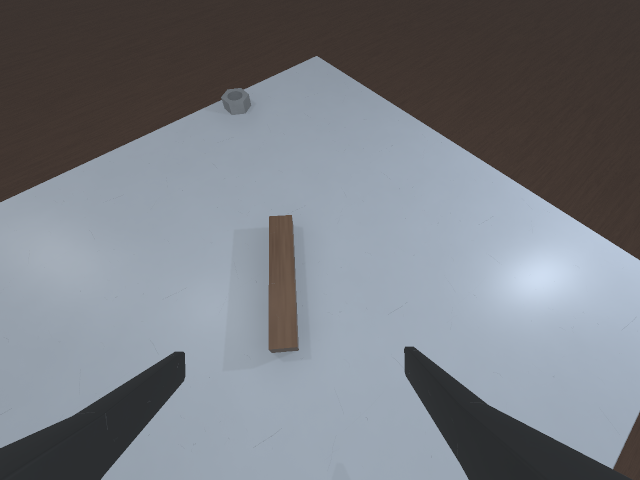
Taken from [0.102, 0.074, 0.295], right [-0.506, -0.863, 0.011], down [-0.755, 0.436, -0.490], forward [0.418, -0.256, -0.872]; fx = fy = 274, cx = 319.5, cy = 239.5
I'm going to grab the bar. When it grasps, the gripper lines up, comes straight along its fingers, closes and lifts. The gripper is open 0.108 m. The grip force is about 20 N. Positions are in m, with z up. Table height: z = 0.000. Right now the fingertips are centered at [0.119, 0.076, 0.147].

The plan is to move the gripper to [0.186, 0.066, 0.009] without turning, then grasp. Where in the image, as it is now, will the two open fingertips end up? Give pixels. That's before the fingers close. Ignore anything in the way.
[231, 311] and [335, 309]

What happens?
It's held firmly, and lifts cleanly.

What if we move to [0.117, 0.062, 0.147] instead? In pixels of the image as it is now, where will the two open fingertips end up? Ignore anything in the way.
[214, 353] and [428, 348]

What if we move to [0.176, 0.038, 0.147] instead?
[220, 242] and [395, 239]

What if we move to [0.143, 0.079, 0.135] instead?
[177, 329] and [369, 325]

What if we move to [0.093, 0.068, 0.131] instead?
[230, 408] and [441, 403]

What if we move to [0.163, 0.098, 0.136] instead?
[132, 315] and [321, 311]

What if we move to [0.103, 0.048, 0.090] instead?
[269, 373] and [428, 369]

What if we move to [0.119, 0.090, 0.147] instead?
[156, 380] and [381, 375]

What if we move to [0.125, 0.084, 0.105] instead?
[199, 369] and [371, 365]
